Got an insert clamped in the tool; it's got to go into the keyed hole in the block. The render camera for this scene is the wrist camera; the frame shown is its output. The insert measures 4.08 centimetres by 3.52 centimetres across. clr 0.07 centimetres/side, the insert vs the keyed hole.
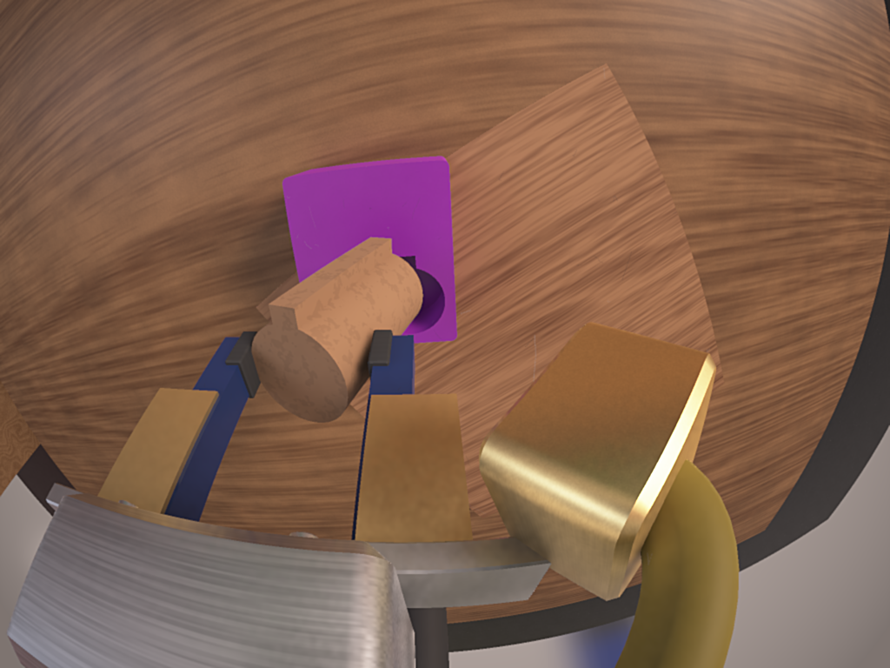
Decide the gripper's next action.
Tilt the insert's tail end 17 deg to the right and 5 deg nearer to the camera, pivoting on its tip. Twist it 4 deg anticlockwise, as seen from its tail end. Shift the insert 12.3 mm to the right and 14.4 mm further from the camera. Then guide it straight in.
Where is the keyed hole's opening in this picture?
[408, 302]
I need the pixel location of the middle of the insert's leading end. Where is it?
[383, 290]
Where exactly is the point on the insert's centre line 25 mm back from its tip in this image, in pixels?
[356, 316]
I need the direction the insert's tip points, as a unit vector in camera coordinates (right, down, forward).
[0.26, -0.46, 0.85]
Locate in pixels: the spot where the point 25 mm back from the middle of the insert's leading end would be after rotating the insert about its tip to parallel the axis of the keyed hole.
[376, 316]
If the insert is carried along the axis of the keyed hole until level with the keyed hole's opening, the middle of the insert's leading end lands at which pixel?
[389, 270]
